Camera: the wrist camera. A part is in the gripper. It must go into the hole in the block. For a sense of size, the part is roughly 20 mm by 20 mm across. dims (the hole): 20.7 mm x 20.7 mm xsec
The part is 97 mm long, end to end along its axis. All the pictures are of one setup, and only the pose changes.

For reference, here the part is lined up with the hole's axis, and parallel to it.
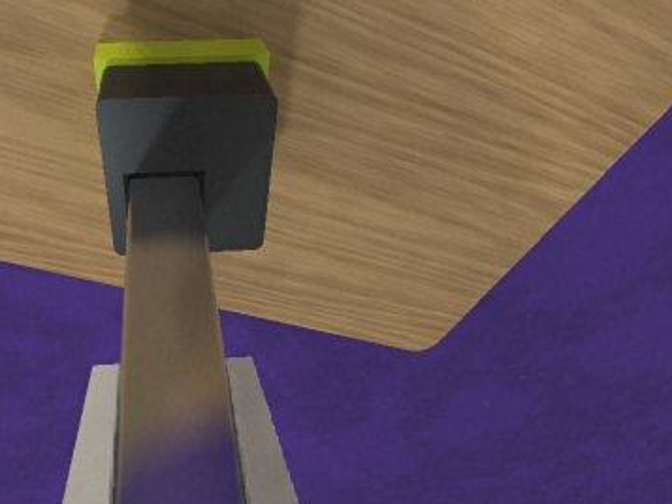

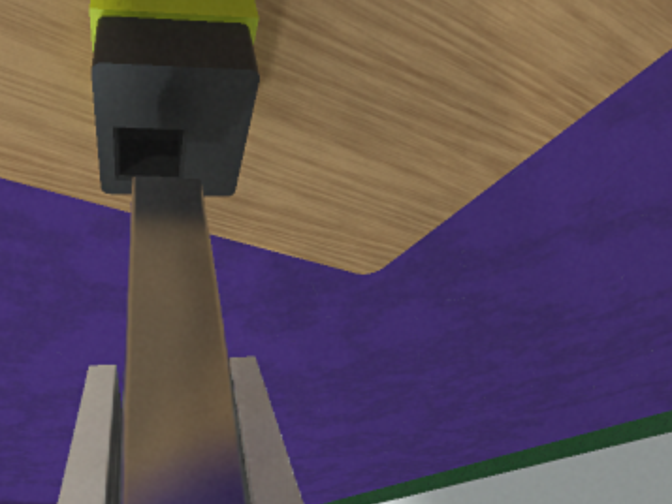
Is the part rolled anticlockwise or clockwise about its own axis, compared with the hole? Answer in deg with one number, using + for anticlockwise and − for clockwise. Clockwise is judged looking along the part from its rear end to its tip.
-1

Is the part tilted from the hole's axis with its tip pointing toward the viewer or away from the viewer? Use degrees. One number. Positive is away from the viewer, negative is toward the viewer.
14

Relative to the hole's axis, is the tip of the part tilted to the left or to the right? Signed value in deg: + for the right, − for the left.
-1

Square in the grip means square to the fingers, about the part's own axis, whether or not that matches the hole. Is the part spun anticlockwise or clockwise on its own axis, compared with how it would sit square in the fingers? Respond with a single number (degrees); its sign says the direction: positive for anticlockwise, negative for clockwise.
-6

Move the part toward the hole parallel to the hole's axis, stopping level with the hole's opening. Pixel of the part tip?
[164, 151]

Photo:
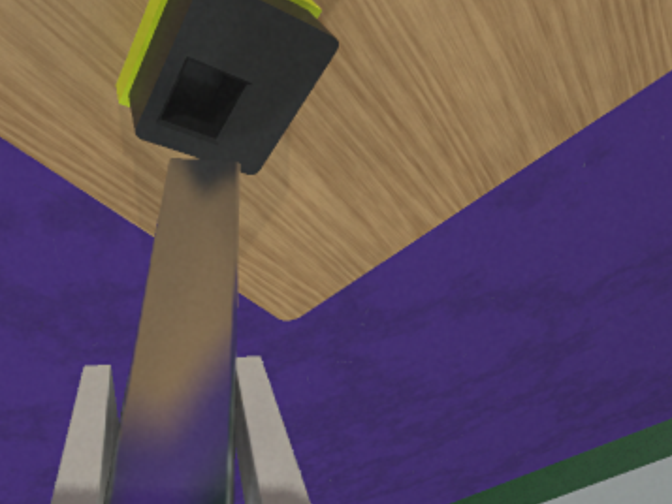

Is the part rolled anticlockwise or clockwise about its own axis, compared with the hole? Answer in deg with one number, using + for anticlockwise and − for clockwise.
26

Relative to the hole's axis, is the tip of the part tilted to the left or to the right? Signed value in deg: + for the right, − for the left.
14

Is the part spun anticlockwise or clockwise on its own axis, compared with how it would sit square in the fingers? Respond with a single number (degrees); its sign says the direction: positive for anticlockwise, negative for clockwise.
0

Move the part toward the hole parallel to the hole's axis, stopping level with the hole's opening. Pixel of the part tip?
[187, 138]

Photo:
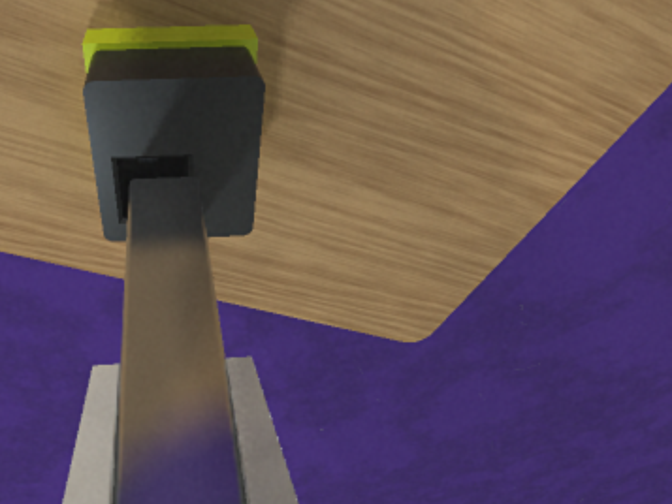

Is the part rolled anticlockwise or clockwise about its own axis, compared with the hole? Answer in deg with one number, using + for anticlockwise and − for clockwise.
0

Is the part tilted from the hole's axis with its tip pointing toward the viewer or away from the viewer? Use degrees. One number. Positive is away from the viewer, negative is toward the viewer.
0

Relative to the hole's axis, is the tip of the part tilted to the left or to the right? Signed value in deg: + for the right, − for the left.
0

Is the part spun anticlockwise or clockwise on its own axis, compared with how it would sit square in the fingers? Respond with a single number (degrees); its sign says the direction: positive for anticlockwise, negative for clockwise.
0

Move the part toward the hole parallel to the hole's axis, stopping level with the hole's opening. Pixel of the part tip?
[165, 200]

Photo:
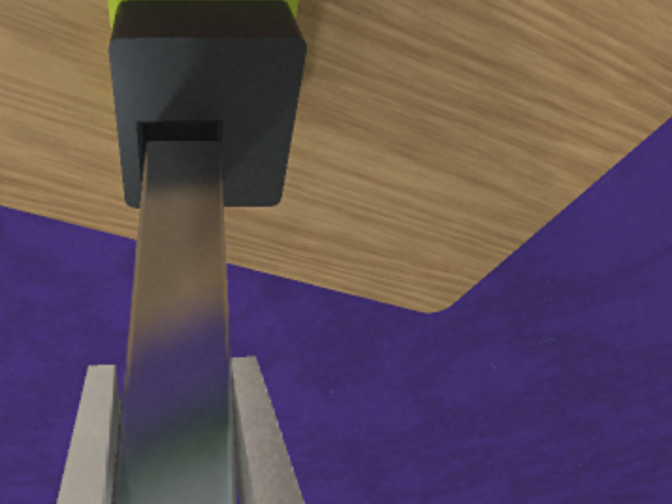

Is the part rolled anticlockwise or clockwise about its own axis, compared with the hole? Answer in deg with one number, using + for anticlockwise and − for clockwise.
1

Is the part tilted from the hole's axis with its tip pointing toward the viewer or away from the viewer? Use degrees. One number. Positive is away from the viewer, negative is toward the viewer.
-6

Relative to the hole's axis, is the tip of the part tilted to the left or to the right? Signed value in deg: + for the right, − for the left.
2

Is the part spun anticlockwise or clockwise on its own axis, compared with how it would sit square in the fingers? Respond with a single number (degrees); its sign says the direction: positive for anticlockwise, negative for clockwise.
0

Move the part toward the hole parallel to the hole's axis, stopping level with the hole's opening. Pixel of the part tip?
[183, 162]

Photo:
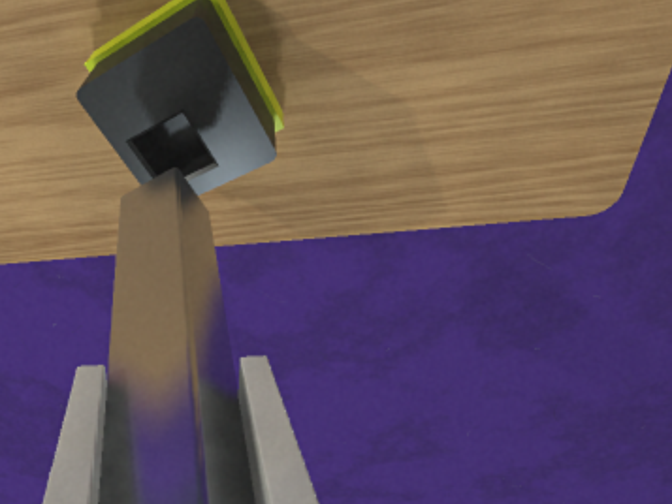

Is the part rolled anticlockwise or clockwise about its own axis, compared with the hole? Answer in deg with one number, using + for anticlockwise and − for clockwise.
-1

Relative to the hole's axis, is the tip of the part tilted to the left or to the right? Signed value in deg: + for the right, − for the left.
-9

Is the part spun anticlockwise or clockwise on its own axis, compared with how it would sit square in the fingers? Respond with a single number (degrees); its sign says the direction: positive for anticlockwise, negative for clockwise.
30

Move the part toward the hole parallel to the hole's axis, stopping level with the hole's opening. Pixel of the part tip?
[177, 159]
